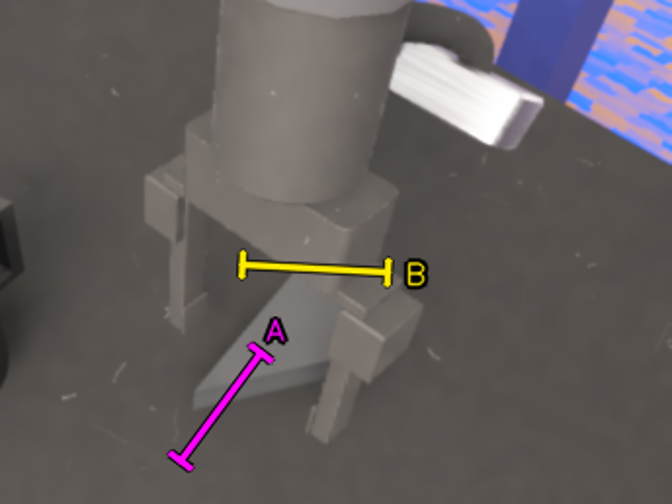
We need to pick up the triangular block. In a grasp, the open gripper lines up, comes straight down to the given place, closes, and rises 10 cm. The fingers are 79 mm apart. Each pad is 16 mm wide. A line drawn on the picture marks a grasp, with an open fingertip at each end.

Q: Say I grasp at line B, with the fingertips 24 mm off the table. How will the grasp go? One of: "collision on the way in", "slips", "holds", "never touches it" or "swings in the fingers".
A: never touches it
